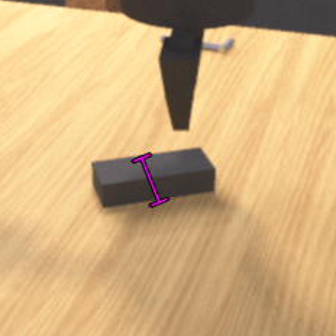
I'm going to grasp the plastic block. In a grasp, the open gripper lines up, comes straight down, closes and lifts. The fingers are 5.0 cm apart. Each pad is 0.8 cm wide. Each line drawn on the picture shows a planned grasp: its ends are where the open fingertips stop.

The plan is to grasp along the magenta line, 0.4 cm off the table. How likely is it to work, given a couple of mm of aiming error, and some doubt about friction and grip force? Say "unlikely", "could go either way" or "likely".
likely
